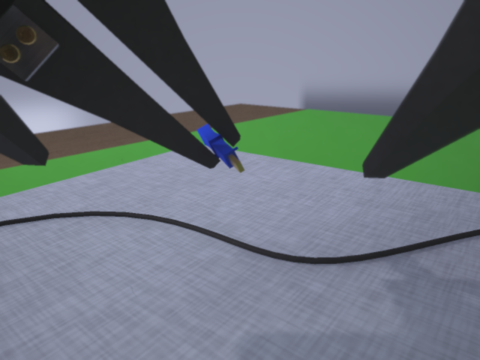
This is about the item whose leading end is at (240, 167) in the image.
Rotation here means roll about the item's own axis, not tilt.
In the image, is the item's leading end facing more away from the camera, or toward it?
Toward

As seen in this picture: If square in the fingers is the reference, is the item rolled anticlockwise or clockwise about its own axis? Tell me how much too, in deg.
Clockwise, 18°

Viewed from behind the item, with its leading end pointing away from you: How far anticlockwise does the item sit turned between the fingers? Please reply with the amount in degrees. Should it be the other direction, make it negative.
18
